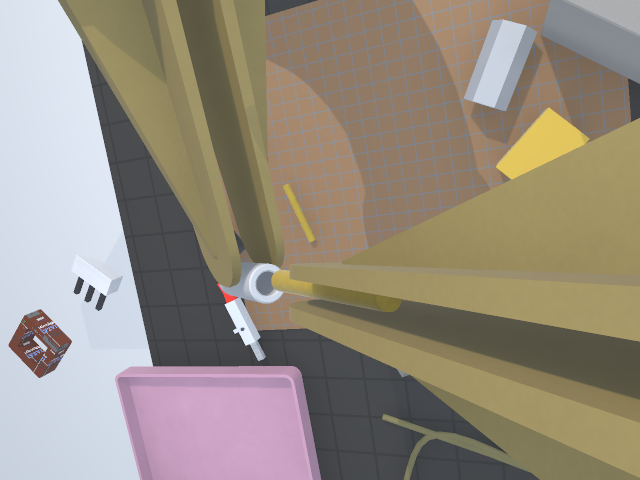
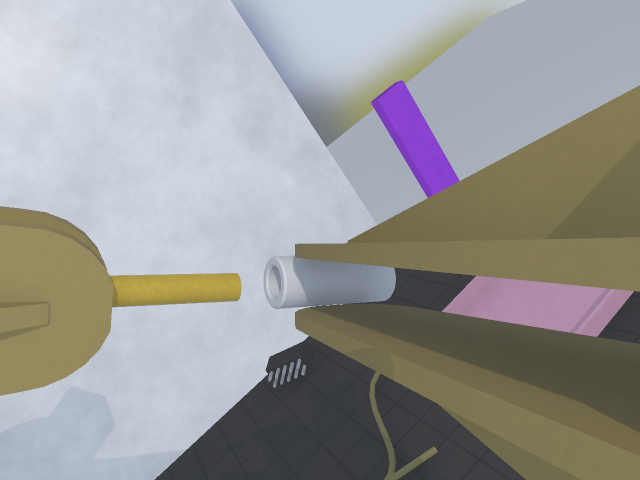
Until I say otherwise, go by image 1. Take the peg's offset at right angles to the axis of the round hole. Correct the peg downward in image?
Yes
